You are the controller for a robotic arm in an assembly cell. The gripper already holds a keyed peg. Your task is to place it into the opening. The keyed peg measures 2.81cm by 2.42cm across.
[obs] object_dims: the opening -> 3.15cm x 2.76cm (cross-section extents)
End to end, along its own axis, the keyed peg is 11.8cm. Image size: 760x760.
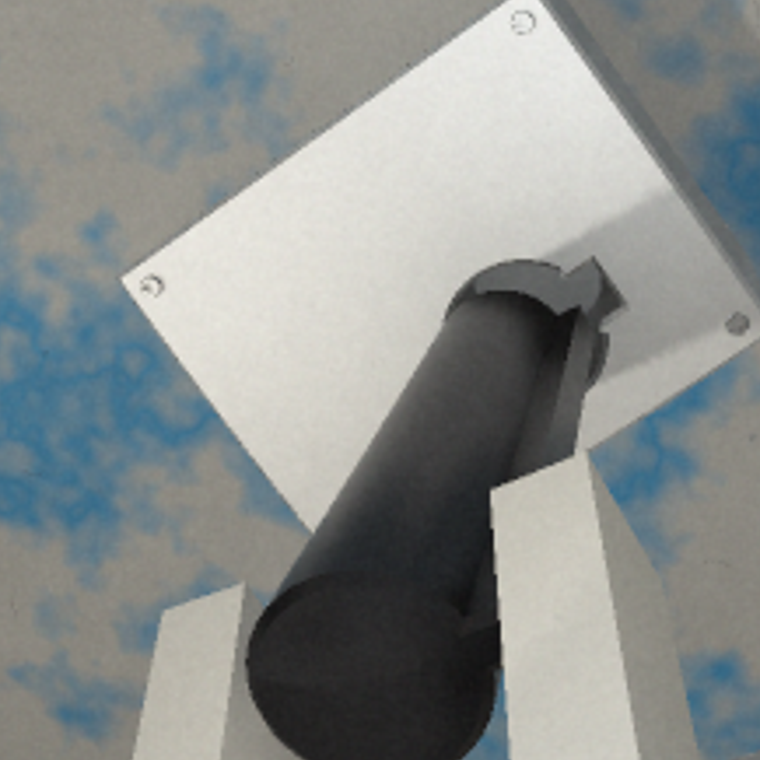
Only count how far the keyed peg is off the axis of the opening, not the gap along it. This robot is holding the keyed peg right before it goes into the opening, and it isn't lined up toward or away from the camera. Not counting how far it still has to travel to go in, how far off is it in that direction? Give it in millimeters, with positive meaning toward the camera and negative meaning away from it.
-3.1 mm

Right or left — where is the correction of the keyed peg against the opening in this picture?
Right

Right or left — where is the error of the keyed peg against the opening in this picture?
Left

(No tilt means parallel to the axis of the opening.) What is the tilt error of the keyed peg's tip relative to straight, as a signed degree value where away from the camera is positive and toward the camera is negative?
+1.7°

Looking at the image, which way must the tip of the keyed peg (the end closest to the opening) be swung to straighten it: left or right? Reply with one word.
left

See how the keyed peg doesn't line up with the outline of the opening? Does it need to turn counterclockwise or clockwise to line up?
counterclockwise

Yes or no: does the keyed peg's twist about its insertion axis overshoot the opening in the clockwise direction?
Yes
